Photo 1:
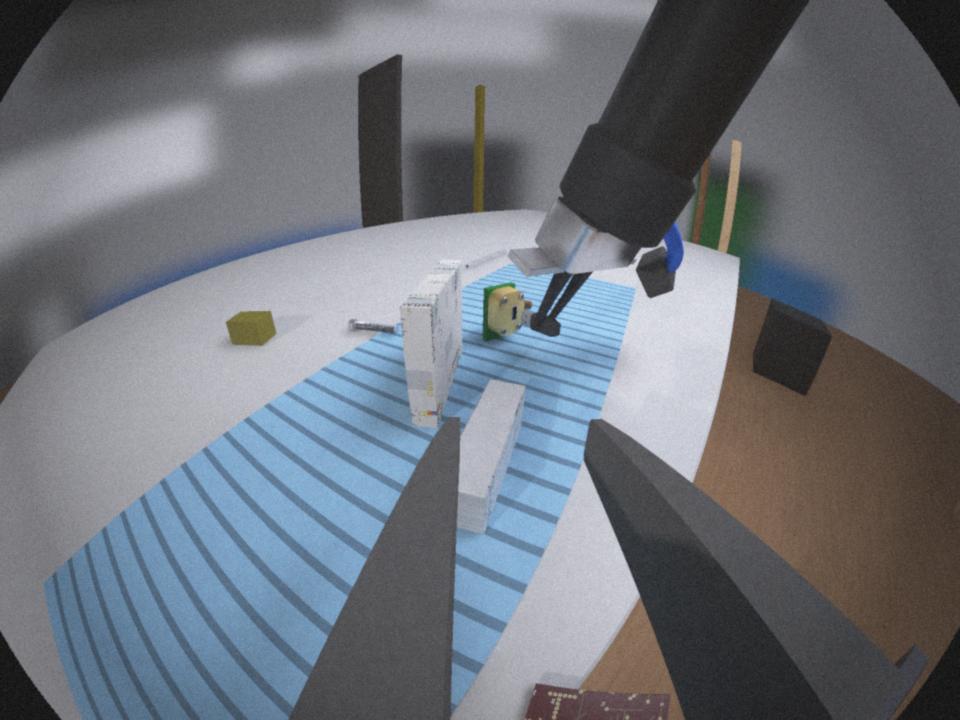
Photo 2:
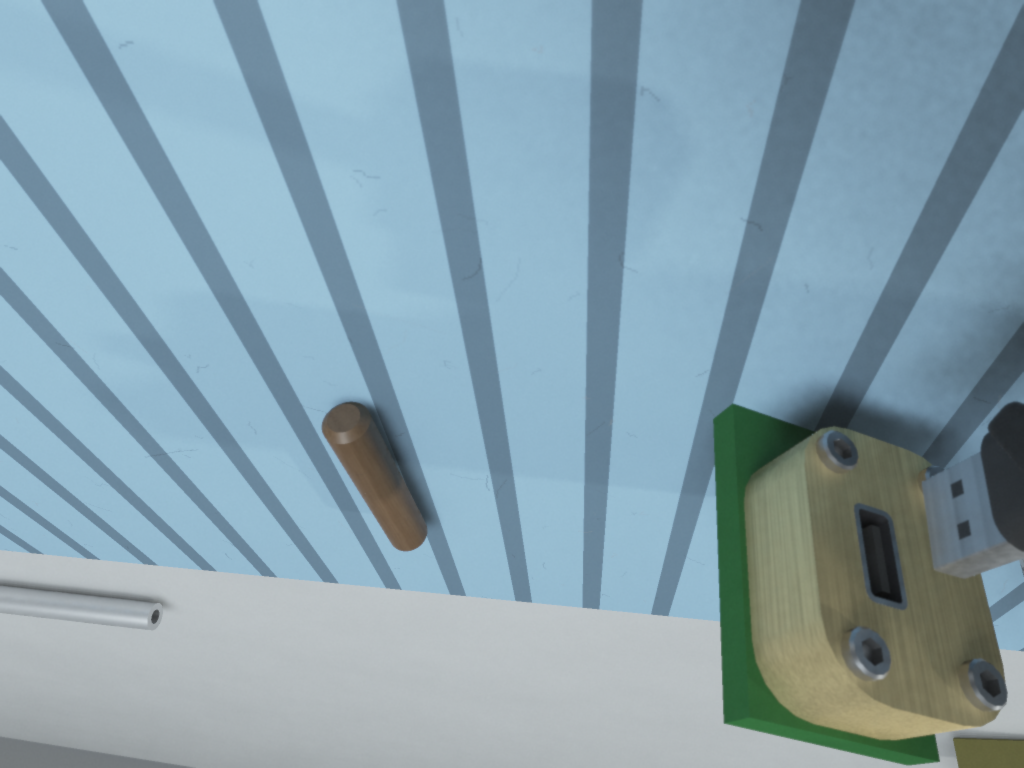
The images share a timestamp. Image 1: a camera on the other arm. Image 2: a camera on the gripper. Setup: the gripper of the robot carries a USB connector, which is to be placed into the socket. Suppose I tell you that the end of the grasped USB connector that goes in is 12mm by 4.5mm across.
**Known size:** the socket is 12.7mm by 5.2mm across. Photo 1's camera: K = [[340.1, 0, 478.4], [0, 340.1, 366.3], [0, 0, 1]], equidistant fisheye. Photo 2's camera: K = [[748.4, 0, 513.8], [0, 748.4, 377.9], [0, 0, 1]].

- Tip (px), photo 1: [522, 317]
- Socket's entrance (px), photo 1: [514, 313]
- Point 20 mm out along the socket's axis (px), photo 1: [530, 320]
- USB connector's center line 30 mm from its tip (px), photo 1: [550, 327]
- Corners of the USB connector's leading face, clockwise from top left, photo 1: [521, 310], [524, 309], [524, 323], [520, 324]
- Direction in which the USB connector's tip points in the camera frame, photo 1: [-0.67, -0.36, 0.65]
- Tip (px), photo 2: [941, 529]
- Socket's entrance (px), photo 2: [879, 554]
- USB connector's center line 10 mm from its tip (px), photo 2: [1006, 501]
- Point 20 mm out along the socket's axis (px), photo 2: [1008, 500]
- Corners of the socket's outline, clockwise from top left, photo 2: [857, 507], [887, 517], [902, 604], [871, 595]
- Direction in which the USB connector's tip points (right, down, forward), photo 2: [-0.26, 0.49, 0.83]
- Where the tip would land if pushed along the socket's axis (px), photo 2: [879, 555]
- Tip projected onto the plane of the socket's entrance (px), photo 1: [514, 313]
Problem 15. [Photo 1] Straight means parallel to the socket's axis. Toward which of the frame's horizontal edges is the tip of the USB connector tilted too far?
Toward the bottom edge
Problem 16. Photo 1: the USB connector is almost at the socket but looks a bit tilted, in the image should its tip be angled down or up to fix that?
its tip should be angled up.
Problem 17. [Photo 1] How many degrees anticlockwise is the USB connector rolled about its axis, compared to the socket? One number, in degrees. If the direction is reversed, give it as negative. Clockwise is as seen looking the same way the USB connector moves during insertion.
-1.7
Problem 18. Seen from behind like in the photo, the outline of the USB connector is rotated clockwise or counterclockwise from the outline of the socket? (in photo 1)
clockwise
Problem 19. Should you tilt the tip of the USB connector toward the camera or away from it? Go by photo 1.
away
